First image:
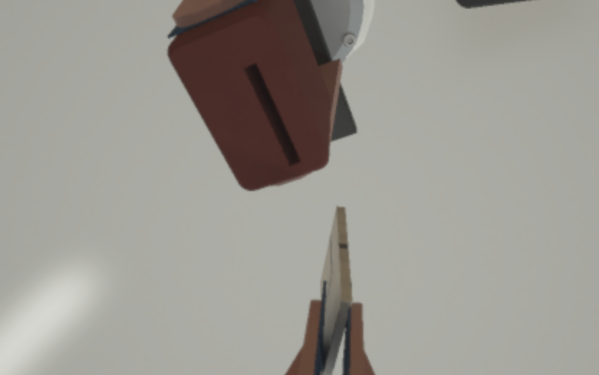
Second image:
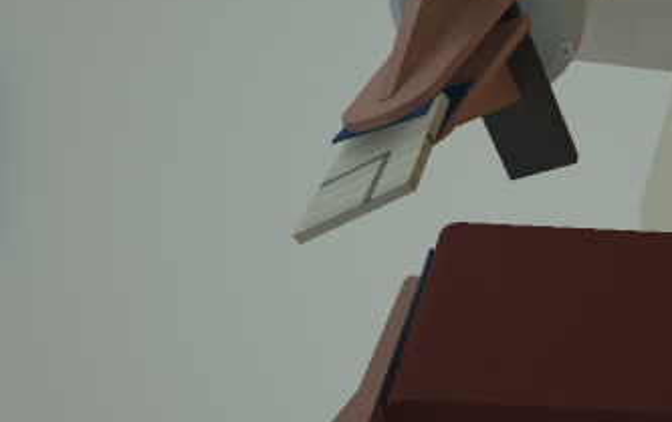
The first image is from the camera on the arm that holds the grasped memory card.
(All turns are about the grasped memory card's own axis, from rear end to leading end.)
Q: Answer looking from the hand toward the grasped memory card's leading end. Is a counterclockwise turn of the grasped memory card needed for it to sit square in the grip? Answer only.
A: yes

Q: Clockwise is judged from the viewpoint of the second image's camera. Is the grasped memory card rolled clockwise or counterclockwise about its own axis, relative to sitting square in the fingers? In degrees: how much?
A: counterclockwise, 7°

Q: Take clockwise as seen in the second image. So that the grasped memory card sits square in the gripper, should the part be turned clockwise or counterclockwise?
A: clockwise

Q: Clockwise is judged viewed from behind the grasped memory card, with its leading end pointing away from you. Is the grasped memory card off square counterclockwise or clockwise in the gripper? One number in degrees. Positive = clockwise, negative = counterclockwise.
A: 7
